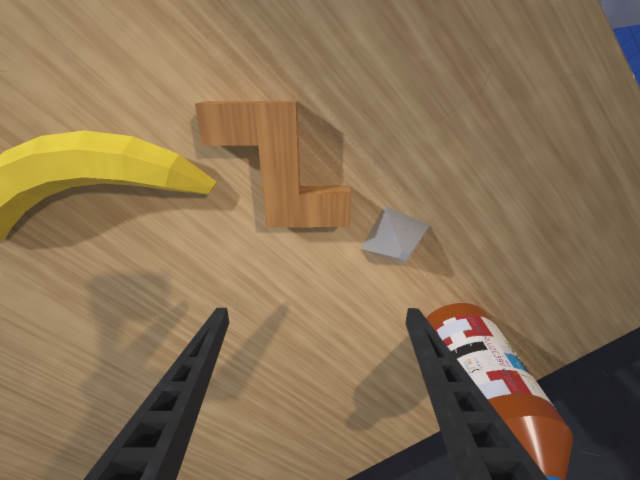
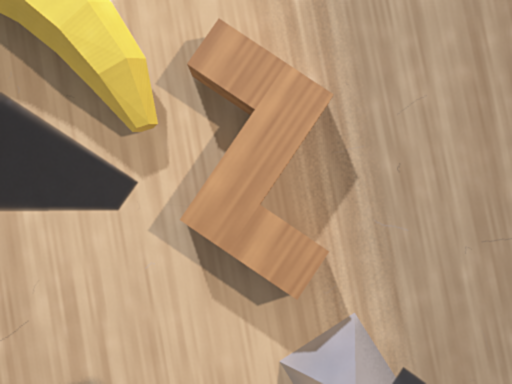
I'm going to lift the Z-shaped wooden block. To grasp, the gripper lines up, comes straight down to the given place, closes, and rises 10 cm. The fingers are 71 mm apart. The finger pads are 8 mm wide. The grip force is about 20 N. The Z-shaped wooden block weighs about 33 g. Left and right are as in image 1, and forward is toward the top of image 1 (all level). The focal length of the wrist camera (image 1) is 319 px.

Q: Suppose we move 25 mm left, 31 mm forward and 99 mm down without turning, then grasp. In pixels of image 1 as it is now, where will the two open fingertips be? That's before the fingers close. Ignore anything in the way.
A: (221, 171) and (333, 171)

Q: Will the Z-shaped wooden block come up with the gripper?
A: Yes

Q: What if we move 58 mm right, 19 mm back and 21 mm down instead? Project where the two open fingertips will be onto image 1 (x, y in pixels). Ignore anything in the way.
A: (363, 316) and (509, 317)

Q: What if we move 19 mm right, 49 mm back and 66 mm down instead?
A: (293, 306) and (402, 306)

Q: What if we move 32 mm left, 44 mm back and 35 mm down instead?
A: (197, 335) and (324, 335)

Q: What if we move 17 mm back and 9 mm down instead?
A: (238, 330) and (396, 331)
